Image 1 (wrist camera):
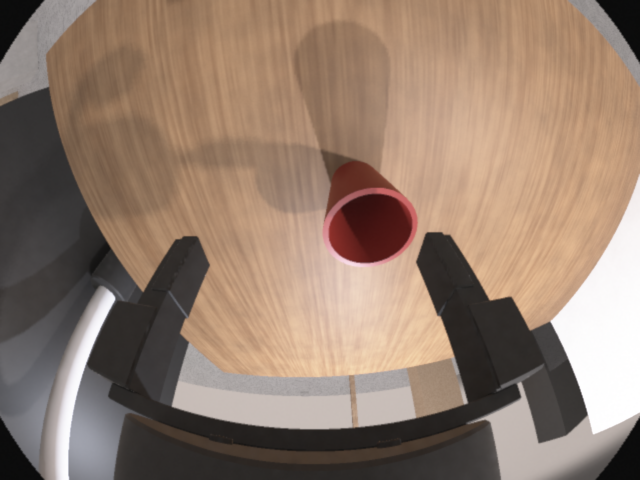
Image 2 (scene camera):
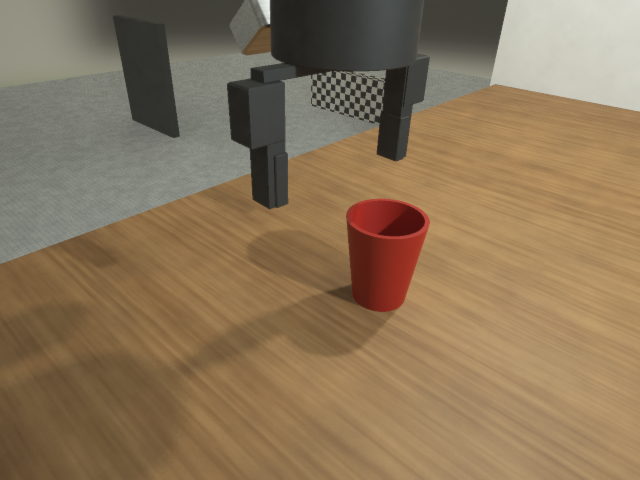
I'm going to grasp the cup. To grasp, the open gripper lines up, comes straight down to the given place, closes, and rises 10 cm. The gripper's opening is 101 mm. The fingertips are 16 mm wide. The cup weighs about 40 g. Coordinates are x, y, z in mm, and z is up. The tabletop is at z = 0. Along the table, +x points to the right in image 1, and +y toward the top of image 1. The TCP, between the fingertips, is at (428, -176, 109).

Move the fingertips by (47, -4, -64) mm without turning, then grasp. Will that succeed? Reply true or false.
true

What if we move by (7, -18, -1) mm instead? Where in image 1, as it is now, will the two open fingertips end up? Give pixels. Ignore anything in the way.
(228, 277) and (422, 273)

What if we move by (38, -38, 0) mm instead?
(290, 302) and (455, 292)
